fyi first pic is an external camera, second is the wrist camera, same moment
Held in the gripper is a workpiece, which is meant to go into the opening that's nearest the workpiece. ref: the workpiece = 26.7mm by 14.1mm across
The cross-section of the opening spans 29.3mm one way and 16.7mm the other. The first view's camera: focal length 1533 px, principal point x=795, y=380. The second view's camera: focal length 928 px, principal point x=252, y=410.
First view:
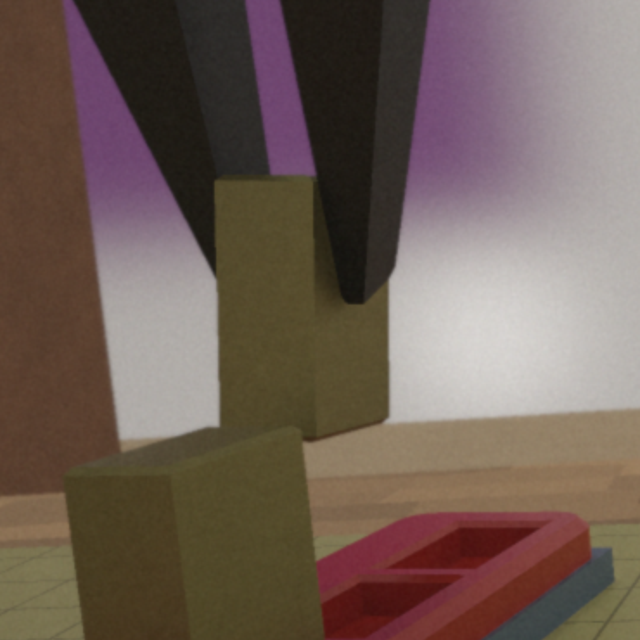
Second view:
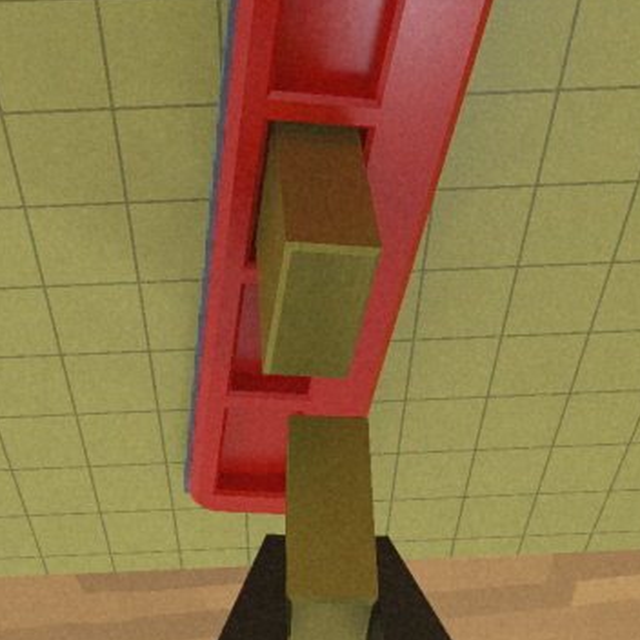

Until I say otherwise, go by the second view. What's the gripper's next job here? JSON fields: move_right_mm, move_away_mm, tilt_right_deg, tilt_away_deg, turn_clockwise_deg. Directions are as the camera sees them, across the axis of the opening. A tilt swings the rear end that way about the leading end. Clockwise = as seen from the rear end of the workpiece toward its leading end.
{"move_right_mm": -6.8, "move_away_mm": -6.2, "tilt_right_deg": 4, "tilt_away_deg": -4, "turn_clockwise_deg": 7}
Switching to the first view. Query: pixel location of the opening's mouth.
x=360, y=604
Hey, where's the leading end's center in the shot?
x=309, y=431
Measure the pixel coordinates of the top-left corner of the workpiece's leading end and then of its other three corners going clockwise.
x=228, y=440, x=306, y=421, x=382, y=423, x=313, y=442
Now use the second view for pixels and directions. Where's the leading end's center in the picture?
x=324, y=456
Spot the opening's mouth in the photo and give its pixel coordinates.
x=279, y=346
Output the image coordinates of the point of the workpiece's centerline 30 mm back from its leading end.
x=327, y=601
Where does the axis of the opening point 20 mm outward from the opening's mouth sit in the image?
x=284, y=419
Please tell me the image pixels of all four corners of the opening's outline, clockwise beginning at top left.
x=245, y=287, x=332, y=293, x=308, y=398, x=230, y=393
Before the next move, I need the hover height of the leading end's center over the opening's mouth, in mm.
24.8 mm
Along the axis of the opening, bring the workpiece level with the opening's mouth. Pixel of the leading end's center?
x=314, y=364
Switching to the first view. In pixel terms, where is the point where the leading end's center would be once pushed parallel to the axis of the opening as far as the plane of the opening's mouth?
x=327, y=594
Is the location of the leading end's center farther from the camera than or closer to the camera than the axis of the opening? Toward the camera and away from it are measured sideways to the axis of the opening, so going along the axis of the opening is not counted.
farther
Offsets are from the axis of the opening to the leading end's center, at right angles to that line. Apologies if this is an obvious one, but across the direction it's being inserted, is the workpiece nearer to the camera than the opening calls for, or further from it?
further
